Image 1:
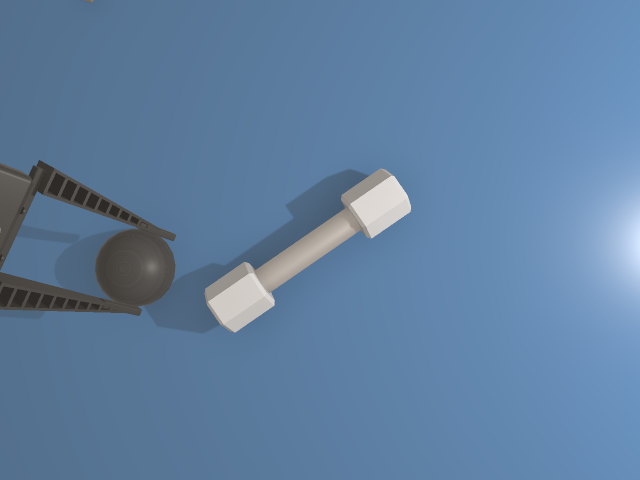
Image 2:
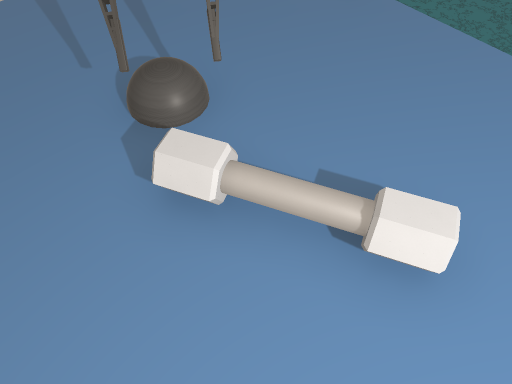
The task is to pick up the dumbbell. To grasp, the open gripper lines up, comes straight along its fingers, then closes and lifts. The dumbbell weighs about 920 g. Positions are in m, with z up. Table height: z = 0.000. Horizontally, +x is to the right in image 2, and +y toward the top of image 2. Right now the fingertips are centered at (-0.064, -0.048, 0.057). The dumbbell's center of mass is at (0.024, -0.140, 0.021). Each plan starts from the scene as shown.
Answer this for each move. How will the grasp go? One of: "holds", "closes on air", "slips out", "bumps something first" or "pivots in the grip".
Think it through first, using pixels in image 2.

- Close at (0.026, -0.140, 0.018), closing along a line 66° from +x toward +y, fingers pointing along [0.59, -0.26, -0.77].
Open fingertips: (282, 234) and (313, 166)
Their height above the table: 0.018 m
Way in: clear.
The fingers overlap it by 0.020 m from their tips.
Width at the pads: 0.024 m
Once gripped, the pads press on it head-on.
Weight: about 920 g
Center of mass: (295, 196)
The pads can hold that.
Answer: holds

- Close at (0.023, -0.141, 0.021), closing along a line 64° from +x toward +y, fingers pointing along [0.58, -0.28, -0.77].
Open fingertips: (275, 234) and (311, 166)
Their height above the table: 0.021 m
Way in: clear.
The fingers overlap it by 0.017 m from their tips.
Width at the pads: 0.024 m
Once gripped, the pads press on it about 10° from head-on.
Weight: about 920 g
Center of mass: (295, 196)
The pads can hold that.
Answer: holds

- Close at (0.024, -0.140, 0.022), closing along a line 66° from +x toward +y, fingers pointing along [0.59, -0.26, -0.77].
Open fingertips: (278, 232) and (310, 163)
Their height above the table: 0.022 m
Way in: clear.
The fingers overlap it by 0.016 m from their tips.
Width at the pads: 0.023 m
Once gripped, the pads press on it about 5° from head-on.
Weight: about 920 g
Center of mass: (295, 196)
The pads can hold that.
Answer: holds
